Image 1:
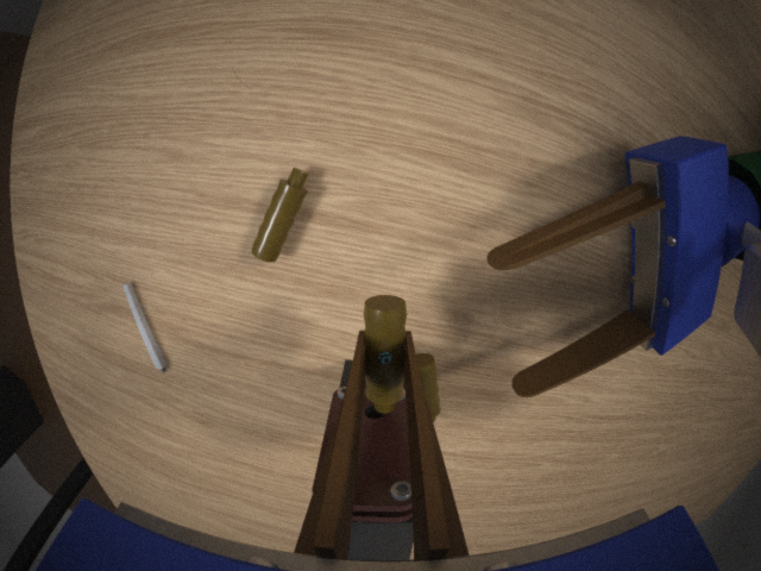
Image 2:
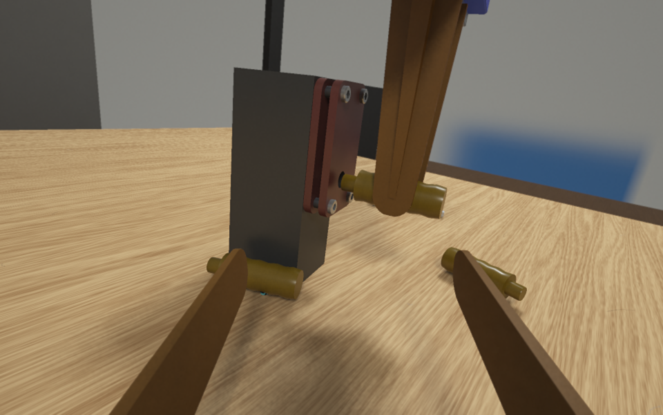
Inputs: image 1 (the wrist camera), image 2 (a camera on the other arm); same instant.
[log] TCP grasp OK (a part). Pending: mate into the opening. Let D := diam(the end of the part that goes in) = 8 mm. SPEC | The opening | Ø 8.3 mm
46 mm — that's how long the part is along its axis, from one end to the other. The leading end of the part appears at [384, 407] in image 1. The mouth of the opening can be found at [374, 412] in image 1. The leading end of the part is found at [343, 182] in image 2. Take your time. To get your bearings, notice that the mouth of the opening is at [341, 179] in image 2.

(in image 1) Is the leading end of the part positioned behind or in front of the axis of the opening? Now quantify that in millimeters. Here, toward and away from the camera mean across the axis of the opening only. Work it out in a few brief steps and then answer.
Image 1: tip at [384, 407], opening at [374, 412]
Image 2: tip at [343, 182], opening at [341, 179]
Let g be the gap along the axis, d the offset away from image 1's camera, and s the offset to the right in image 1
s ≈ 4.1 mm
In image 1 it looks 2.0 mm out along the axis: 0.73 g + 0.68 d - 0.01 s = 2.0
In image 2 it looks 0.9 mm across the axis (down is positive): 0.96 d + 0.27 s = 0.9
Solving: g = 3.0 mm, d = -0.2 mm
=> in front, 0.2 mm

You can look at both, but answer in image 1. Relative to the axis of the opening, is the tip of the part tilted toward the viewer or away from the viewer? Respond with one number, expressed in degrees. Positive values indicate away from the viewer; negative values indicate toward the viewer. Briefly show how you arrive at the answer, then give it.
Tip at [384, 407]
30 mm back along its center line: [385, 343]
If it were straight, that would be at [385, 343]
The difference has a component of 0.0 px toward the viewer
At about 1.42 px/mm, that's 0.0 / 1.42 = 0.0 mm
Its rear end leans asin(0.0 / 30) = 0° that way
=> 0

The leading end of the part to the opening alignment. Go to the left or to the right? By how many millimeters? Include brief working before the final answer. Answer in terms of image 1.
Tip at [384, 407], opening at [374, 412]
Gap along the axis ≈ 3.0 mm
Pushed straight in, it lands at [384, 412]
Its miss has a component of 10.1 px to the right
Scale that way ≈ 2.45 px/mm
Offset = 10.1 / 2.45 = 4.1 mm
=> left, 4.1 mm
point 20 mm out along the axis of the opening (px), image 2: [380, 188]
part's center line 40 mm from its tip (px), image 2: [429, 200]
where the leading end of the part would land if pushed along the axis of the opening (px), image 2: [338, 180]

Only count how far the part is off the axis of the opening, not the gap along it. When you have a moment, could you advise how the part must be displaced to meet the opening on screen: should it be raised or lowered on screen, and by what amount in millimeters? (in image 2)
Raised, 0.9 mm
